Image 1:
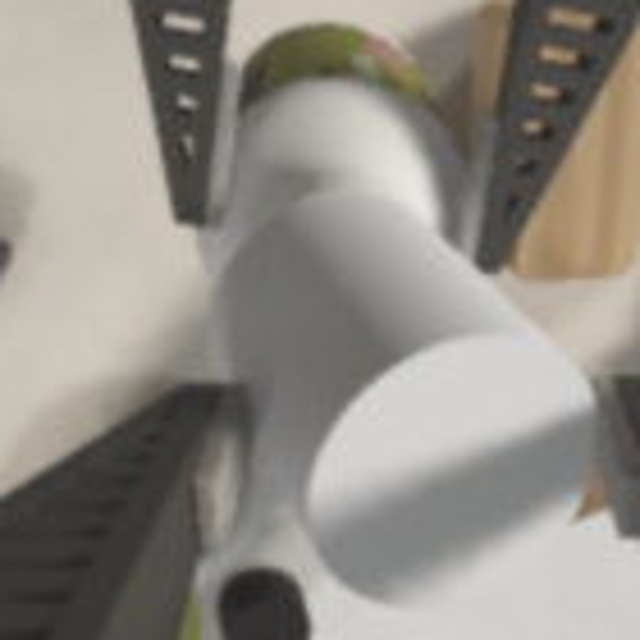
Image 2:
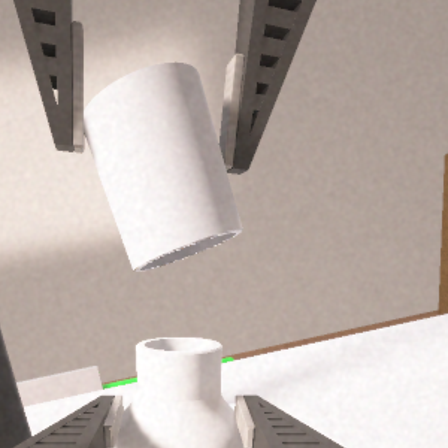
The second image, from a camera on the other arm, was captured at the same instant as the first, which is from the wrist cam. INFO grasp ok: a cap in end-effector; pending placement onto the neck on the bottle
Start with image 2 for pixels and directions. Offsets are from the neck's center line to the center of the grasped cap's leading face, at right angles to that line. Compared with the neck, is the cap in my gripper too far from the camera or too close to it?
It's too close to the camera.
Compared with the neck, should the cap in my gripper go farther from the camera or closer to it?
It should go farther from the camera.
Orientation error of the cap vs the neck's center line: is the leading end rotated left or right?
Right
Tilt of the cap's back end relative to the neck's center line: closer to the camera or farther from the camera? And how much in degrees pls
4° farther
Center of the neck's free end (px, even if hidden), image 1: [342, 286]
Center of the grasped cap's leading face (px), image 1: [335, 316]
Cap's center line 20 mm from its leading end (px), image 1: [408, 412]
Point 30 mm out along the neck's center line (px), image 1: [350, 382]
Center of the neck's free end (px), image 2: [179, 344]
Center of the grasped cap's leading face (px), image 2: [187, 252]
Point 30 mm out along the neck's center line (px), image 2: [179, 218]
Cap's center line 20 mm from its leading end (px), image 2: [158, 161]
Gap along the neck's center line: 22.5 mm
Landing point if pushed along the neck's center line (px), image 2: [186, 346]
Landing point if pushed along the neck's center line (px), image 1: [331, 252]
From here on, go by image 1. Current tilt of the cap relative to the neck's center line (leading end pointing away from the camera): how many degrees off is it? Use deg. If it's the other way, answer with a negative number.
-8
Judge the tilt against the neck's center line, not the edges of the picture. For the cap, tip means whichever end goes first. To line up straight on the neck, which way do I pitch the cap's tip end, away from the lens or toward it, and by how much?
Away from the lens, 8°
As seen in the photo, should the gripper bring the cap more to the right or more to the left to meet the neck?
It should bring it more to the right.
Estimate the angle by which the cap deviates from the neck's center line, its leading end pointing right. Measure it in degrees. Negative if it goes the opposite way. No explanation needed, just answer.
-18
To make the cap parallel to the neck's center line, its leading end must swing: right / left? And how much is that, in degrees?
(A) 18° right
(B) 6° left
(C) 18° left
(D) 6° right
A
